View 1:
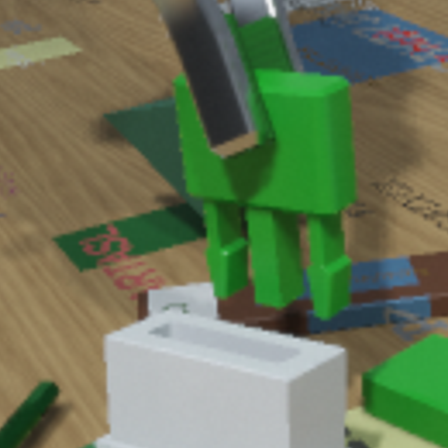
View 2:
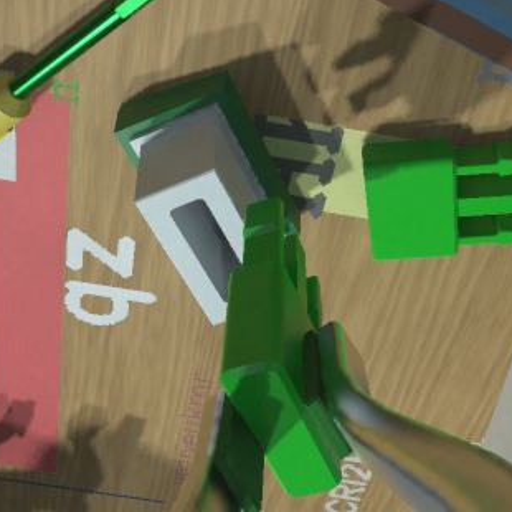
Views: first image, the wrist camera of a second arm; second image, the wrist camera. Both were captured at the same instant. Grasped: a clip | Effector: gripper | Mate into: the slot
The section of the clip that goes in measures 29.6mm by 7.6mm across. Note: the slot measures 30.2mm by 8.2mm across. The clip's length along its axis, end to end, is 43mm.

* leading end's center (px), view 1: (280, 300)
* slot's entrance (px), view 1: (223, 341)
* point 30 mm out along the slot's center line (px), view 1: (220, 179)
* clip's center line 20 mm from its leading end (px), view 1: (270, 199)
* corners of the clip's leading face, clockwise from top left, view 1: (213, 296), (237, 282), (350, 304), (327, 319)
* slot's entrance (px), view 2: (214, 252)
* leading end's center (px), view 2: (284, 246)
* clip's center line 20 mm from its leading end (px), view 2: (284, 322)
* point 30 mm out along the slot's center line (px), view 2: (218, 369)
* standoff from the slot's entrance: 4.1 mm
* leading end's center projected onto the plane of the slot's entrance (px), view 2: (282, 233)
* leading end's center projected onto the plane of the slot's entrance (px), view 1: (280, 320)
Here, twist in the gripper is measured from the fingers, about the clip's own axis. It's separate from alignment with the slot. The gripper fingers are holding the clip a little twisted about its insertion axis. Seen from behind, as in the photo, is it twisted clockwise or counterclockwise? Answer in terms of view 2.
Clockwise
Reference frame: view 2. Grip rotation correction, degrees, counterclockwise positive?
+10°
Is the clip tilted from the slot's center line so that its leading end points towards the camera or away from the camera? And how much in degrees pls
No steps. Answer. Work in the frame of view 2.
1° towards
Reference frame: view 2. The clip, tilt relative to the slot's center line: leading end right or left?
right
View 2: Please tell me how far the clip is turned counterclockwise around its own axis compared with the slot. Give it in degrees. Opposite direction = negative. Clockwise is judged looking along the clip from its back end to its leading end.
-2
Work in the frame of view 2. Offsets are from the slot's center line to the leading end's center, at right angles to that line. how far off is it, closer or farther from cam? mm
closer, 3.1 mm
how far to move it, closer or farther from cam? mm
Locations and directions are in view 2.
farther, 3.1 mm
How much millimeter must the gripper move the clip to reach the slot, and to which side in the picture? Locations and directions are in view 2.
15.4 mm to the left
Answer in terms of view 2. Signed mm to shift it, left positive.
15.4 mm
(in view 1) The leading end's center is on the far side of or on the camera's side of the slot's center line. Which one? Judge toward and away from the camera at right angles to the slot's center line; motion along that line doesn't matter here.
far side
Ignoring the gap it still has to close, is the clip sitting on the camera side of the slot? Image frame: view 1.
No
